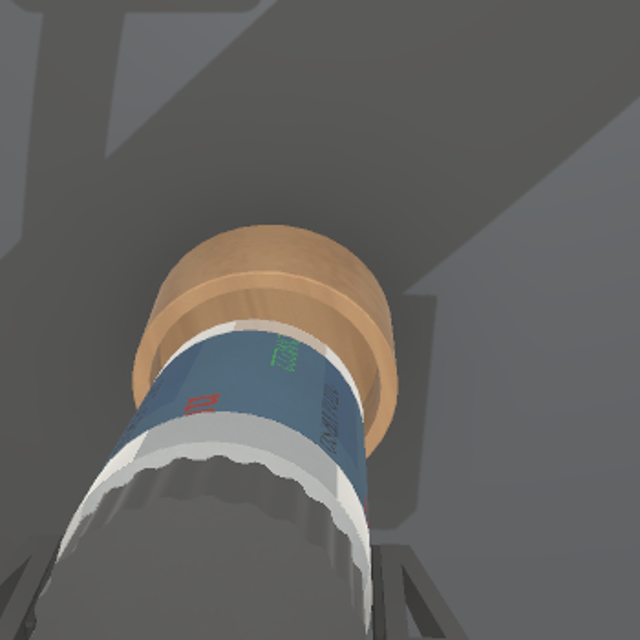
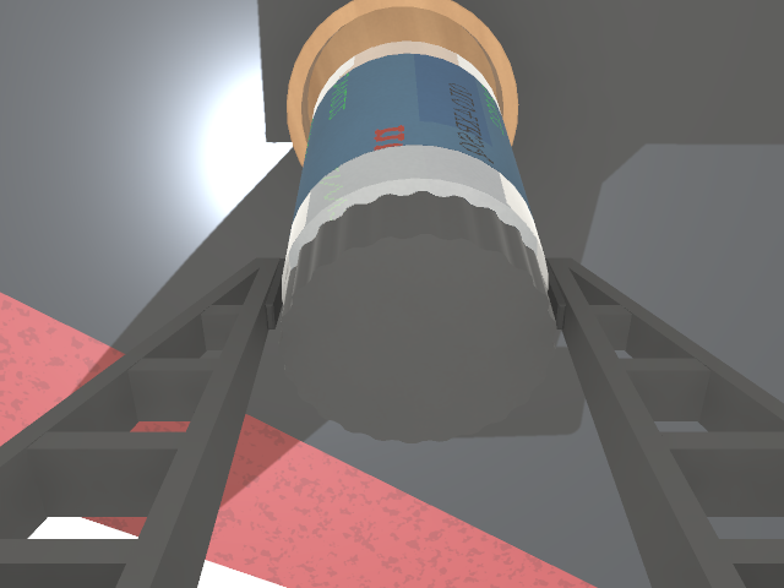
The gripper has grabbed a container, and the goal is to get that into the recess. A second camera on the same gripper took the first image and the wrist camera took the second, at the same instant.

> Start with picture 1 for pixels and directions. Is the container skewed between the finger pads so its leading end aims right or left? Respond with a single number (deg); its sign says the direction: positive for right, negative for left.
1

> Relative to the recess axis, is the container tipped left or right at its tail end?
Left

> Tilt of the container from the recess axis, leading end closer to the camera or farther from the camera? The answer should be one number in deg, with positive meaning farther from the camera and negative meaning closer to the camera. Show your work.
If it were straight, the container would be seen about 37° from end-on
It's seen about 22° from end-on
Its tail end leans 37 - 22 = 15° closer to the camera, so its leading end points farther from the camera
So: 15

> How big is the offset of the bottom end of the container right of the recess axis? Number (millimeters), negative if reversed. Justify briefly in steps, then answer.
Leading end at (256,421), recess at (265,390)
Gap along the axis ≈ 14.4 mm
Pushed straight in, it lands at (261,382)
Its miss has a component of 5.2 px left
Scale that way ≈ 4.41 px/mm
Offset = 5.2 / 4.41 = 1.2 mm
So: -1.2

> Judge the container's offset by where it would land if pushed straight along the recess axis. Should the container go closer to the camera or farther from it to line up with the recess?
Farther

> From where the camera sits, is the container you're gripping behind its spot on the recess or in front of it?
In front
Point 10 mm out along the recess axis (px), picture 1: (262,417)
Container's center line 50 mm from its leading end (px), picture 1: (226,540)
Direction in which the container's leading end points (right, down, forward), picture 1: [0.00, -0.11, 0.99]
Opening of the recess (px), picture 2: (402,114)
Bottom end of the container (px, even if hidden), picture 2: (406,132)
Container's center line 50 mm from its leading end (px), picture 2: (412,246)
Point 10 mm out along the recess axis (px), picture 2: (402,121)
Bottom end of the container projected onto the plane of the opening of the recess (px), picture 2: (406,122)

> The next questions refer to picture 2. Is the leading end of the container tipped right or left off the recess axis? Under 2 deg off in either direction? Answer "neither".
neither

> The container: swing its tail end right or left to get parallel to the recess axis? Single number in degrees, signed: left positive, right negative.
1
